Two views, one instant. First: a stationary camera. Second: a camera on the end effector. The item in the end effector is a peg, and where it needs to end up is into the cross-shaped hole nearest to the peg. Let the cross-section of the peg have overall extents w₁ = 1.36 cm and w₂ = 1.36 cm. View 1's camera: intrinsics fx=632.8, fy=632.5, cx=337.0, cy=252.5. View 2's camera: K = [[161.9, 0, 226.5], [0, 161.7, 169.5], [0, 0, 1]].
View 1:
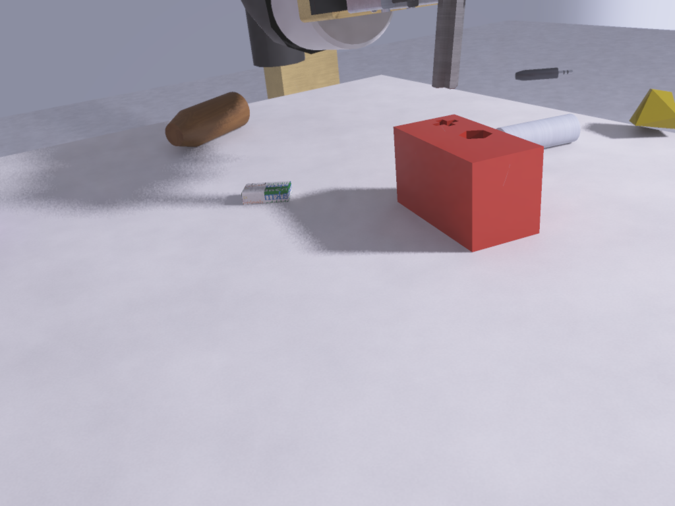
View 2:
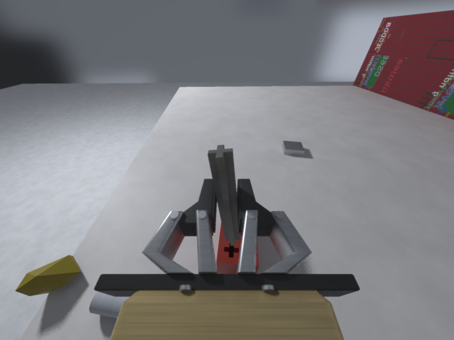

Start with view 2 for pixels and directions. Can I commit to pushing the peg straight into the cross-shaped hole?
No. Tilt the peg's upper end 6 degrees to the right, pivoting on its bottom. Turn it 5 degrees clockwise, as seen from its upper end. Move the peg 0.7 mm to the left and 1.2 mm nearer to the camera. Then slide it straight in.
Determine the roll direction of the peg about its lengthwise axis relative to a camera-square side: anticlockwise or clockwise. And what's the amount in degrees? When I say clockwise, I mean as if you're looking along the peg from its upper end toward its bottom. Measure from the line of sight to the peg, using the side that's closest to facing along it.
clockwise, 6 degrees
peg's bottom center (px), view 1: (444, 86)
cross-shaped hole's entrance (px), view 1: (445, 122)
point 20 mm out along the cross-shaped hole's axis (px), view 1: (444, 85)
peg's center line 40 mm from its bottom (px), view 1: (451, 4)
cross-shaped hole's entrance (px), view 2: (231, 249)
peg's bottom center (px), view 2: (232, 238)
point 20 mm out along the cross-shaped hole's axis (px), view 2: (232, 239)
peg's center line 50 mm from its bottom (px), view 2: (227, 200)
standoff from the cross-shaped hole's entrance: 19.4 mm
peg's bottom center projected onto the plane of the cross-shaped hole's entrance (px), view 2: (232, 248)
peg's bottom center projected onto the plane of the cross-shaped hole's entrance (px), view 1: (445, 123)
